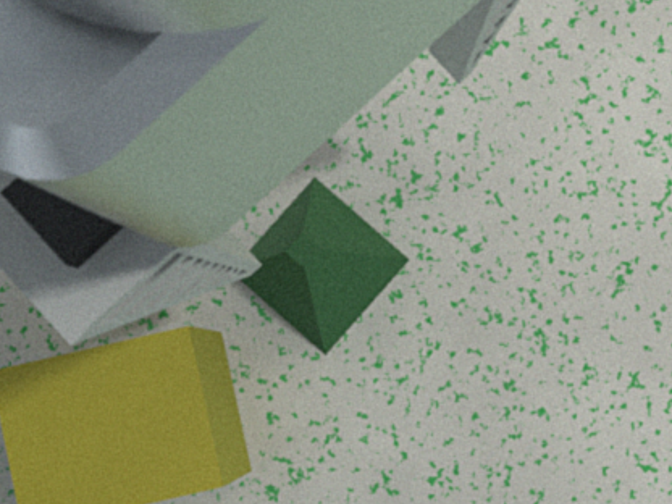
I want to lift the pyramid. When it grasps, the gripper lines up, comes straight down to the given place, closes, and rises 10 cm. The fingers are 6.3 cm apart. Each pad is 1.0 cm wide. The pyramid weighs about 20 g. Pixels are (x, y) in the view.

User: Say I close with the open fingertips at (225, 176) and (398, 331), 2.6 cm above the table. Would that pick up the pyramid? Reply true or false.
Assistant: true
